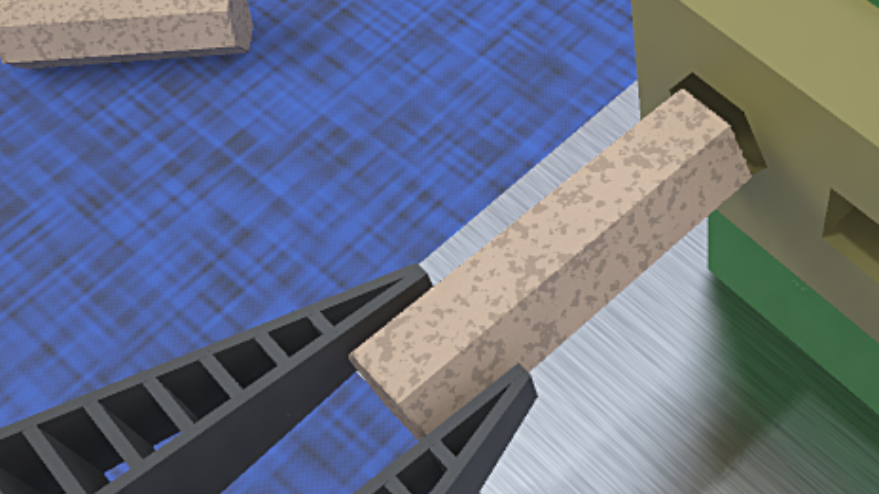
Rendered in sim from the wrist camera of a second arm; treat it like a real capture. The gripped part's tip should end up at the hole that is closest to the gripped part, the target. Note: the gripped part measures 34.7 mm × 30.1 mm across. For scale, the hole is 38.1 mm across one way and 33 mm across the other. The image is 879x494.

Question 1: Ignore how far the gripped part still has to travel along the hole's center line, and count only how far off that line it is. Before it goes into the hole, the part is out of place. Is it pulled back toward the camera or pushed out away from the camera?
Pulled back
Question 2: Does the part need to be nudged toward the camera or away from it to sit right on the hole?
Away from it
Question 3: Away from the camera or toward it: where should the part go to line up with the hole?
Away from it
